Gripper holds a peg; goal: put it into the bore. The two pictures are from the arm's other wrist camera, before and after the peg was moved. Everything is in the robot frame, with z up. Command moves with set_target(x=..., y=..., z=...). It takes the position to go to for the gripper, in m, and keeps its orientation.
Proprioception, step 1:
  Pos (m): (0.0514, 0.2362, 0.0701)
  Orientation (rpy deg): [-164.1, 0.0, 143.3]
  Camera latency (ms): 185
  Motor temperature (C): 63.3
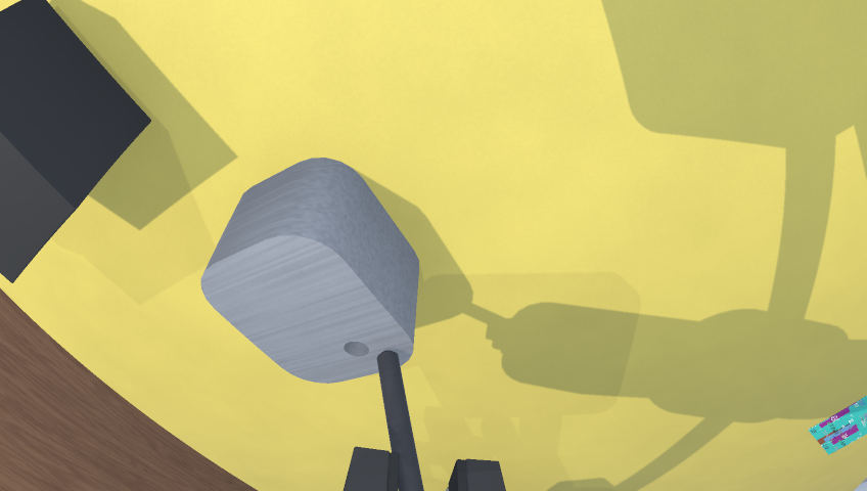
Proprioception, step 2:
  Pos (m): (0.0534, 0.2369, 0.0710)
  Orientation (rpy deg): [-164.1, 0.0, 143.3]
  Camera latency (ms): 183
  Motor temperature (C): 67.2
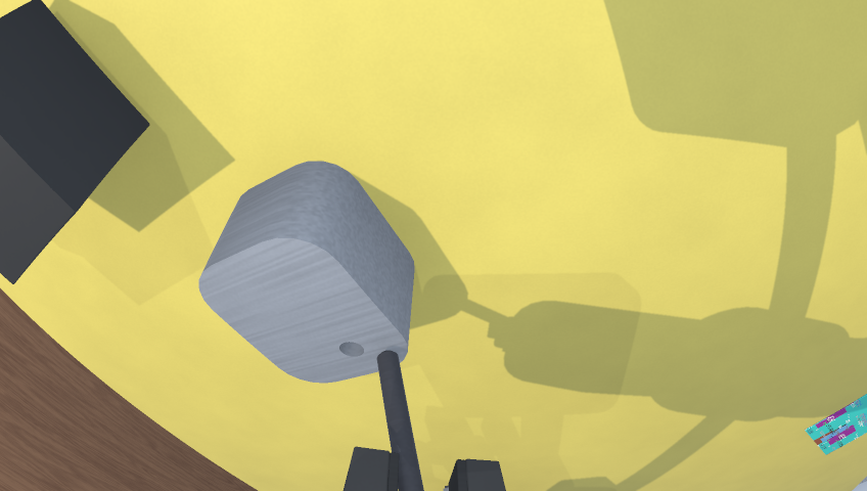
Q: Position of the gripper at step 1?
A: (0.0514, 0.2362, 0.0701)
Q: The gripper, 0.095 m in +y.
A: set_target(x=0.0534, y=0.3319, z=0.0710)
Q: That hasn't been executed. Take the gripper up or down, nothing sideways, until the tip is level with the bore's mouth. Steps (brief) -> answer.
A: Now at (0.0534, 0.2369, 0.0710)
Move by (0.0000, 0.0000, -0.0017)
x: 0.0534 + 0.0000 = 0.0534
y: 0.2369 + 0.0000 = 0.2369
z: 0.0710 - 0.0017 = 0.0693
Answer: set_target(x=0.0534, y=0.2369, z=0.0693)
